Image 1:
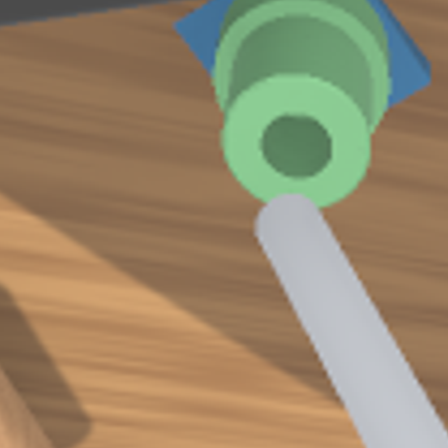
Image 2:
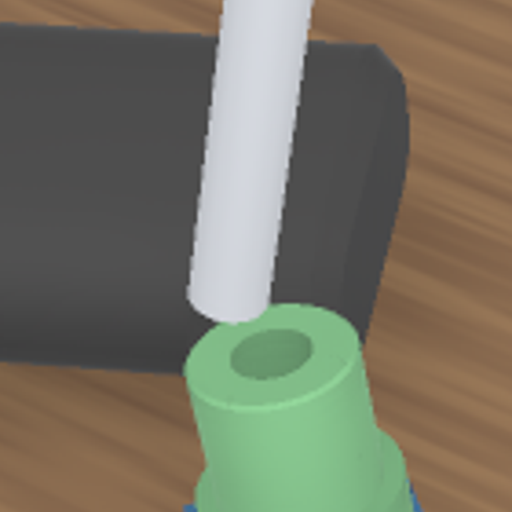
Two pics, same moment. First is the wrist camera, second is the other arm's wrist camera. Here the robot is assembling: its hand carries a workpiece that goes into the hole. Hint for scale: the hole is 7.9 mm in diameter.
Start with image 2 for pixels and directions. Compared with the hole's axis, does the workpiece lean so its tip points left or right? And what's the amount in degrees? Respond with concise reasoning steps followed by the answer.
Tip at (228, 296)
30 mm back along its center line: (265, 22)
If it were straight, that would be at (161, 8)
The difference has a component of 97.5 px right
At about 11.98 px/mm, that's 97.5 / 11.98 = 8.1 mm
Its back end leans asin(8.1 / 30) = 16° that way, so its tip points left
=> 16° left
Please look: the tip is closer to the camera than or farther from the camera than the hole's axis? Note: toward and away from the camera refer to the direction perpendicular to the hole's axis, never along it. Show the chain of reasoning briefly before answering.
Image 2: tip at (228, 296), hole at (271, 353)
Image 1: tip at (288, 224), hole at (296, 146)
Let g be the gap along the axis, d the offset away from image 2's camera, and s the offset to the right in image 2
s ≈ -2.7 mm
In image 2 it looks 5.9 mm out along the axis: 0.82 g + 0.58 d = 5.9
In image 1 it looks 8.3 mm out along the axis: 0.46 g - 0.72 d - 0.51 s = 8.3
Solving: g = 9.6 mm, d = -3.5 mm
=> Closer
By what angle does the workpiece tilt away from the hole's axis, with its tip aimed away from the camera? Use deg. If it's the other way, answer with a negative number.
7
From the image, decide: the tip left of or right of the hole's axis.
Left
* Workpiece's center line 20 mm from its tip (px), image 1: (339, 317)
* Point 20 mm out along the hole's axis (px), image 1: (289, 239)
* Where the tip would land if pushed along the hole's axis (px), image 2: (248, 380)
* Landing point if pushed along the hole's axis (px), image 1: (291, 180)
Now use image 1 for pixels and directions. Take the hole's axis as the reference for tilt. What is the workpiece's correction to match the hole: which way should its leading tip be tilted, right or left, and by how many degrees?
Right, 17 degrees
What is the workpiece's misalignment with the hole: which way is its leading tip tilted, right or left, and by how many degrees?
Left, 17 degrees
